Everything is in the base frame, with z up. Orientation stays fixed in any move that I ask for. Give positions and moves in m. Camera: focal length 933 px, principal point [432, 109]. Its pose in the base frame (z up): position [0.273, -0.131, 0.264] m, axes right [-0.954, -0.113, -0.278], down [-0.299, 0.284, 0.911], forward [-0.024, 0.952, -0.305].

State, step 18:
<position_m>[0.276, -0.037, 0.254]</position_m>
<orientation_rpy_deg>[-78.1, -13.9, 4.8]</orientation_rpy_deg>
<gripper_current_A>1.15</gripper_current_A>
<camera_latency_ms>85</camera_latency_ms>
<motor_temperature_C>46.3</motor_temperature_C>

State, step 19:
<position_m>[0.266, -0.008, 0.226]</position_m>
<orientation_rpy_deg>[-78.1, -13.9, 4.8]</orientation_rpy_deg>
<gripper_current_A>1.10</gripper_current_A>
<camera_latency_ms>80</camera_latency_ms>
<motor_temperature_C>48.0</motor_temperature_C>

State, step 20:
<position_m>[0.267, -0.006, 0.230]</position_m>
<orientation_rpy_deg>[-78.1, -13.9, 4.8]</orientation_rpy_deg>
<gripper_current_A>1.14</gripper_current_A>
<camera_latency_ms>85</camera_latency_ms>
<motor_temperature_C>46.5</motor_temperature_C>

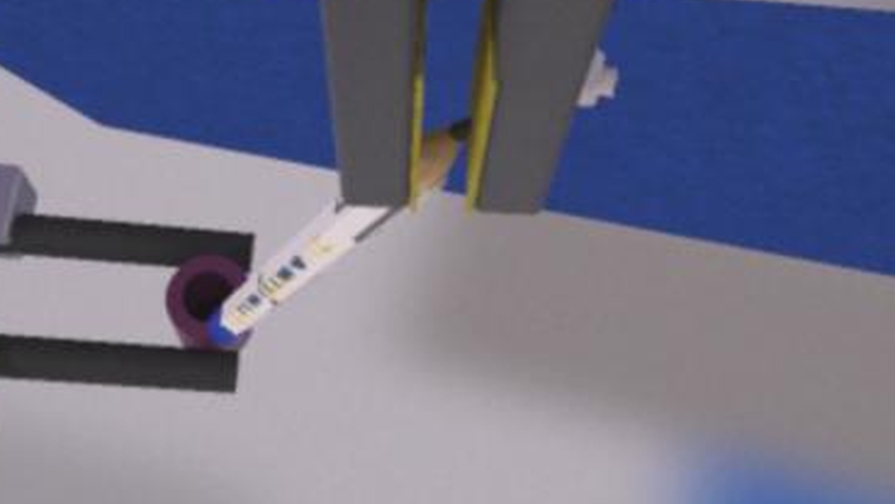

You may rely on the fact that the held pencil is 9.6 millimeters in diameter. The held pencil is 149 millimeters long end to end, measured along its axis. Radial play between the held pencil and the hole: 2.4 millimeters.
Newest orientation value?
[-78.1, -13.9, 4.8]

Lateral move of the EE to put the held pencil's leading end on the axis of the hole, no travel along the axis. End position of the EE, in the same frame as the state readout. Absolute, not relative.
[0.275, -0.005, 0.222]

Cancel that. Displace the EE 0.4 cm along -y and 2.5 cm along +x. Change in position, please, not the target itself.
[0.025, -0.004, 0.000]
